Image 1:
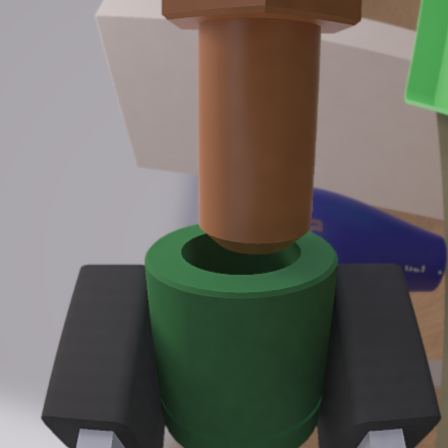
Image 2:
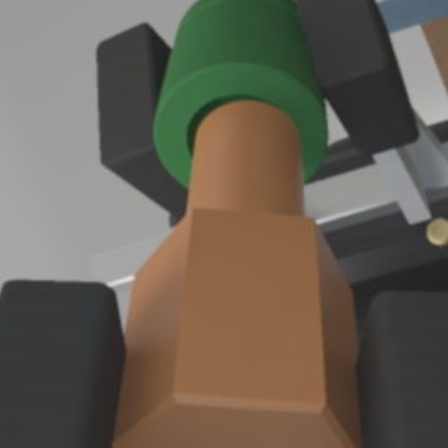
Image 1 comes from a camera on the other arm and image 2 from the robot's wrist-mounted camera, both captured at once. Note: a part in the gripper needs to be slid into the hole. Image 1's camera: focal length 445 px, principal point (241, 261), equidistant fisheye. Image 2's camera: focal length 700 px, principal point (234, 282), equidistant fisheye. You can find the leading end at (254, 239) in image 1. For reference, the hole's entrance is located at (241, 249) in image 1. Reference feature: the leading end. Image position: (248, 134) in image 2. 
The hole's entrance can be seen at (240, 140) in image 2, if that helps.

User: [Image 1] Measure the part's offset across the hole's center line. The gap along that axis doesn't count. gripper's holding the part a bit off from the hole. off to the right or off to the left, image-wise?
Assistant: to the right
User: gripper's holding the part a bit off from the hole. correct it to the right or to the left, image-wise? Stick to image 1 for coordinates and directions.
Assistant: to the left
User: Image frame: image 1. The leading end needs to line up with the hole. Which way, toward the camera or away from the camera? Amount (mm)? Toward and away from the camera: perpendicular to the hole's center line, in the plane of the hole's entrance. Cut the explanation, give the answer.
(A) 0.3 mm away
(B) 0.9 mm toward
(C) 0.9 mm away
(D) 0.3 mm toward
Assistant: B
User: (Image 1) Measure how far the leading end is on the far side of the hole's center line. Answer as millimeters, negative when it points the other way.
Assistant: 0.9
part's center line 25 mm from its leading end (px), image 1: (260, 8)
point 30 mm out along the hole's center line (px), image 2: (226, 337)
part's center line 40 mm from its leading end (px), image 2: (239, 433)
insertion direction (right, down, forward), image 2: [0.05, -0.74, 0.67]
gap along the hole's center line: 0.8 mm
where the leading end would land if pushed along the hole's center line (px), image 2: (248, 130)
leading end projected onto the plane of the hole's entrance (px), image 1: (254, 246)
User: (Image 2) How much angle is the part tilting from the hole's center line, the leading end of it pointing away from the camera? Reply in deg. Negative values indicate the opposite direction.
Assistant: 0
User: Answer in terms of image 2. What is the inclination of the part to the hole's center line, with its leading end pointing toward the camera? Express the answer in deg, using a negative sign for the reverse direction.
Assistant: 0
